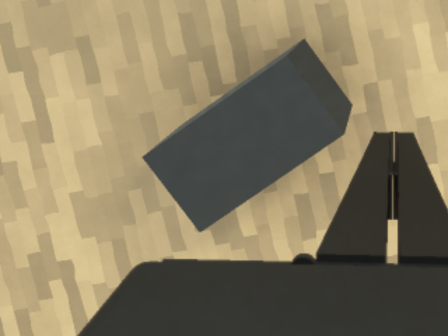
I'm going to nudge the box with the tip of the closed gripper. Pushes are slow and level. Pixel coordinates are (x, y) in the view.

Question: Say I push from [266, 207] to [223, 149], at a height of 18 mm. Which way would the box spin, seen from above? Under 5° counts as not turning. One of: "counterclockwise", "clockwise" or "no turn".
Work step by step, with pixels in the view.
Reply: In the view, it goes mostly up.
The center of mass is at [255, 128]. Projected to the push's height, it's at [258, 125].
The push's line passes left of the center of mass.
Pushing up, left of the center of mass, turns it clockwise.
Answer: clockwise
